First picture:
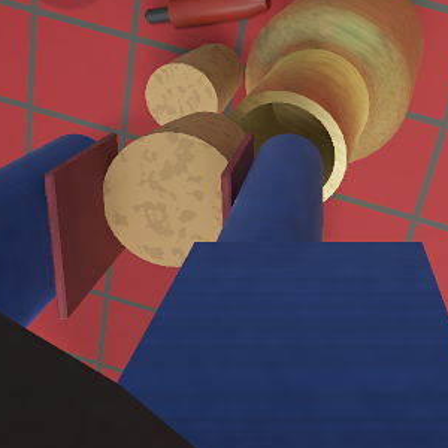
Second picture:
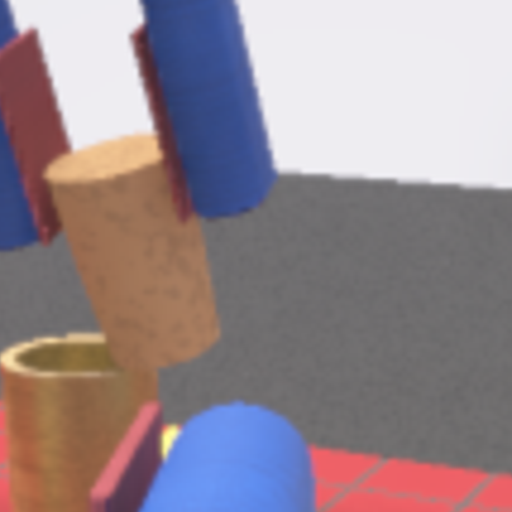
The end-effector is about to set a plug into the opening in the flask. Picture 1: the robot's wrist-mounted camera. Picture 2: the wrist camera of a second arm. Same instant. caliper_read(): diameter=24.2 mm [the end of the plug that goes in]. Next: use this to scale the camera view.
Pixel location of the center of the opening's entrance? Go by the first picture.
x=282, y=153

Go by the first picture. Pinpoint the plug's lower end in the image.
x=206, y=156

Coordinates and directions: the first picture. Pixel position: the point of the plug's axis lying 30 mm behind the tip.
x=180, y=190

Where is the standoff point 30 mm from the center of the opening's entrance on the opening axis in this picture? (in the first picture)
x=245, y=210

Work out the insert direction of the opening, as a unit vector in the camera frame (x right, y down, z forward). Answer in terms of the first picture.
[0.18, -0.41, 0.90]

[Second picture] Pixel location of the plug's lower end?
x=166, y=345

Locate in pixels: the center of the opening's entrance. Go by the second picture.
x=78, y=355

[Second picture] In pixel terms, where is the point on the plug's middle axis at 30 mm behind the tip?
x=124, y=196

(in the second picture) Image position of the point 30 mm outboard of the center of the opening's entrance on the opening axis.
x=69, y=200

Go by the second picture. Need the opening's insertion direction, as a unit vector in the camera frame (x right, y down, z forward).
[0.00, 0.93, 0.36]

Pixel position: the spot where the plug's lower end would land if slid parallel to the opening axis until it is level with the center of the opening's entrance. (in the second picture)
x=166, y=359

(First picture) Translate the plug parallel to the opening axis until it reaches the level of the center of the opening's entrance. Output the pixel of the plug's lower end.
x=210, y=152

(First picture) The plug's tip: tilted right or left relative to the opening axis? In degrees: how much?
left, 10 degrees

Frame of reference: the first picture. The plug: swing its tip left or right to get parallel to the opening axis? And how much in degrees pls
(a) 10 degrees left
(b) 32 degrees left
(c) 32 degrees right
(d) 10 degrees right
d

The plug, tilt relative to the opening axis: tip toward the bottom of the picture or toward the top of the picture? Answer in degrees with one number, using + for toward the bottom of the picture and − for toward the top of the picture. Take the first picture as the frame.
10

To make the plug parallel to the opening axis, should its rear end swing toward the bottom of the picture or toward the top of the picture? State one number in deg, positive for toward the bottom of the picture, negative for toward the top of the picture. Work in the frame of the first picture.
10

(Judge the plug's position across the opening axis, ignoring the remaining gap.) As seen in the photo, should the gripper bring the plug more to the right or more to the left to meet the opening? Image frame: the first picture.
It should bring it more to the right.

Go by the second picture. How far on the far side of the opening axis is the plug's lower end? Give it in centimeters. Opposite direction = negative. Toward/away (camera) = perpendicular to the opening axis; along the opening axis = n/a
-0.47

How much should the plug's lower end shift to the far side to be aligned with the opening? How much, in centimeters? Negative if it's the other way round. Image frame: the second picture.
0.47

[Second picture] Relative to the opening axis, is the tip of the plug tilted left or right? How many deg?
right, 13 degrees

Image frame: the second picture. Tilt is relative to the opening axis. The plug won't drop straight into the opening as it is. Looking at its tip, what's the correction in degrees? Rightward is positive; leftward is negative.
-13°
